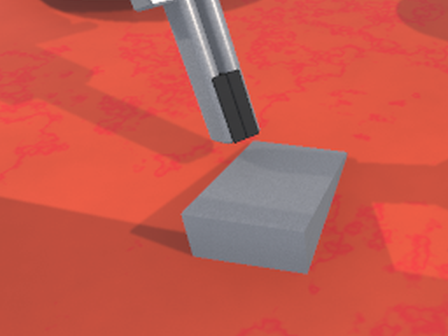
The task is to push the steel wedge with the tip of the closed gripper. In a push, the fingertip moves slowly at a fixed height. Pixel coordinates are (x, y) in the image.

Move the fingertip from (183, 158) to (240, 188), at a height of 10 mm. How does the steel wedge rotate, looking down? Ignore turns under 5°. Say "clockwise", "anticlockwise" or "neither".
neither
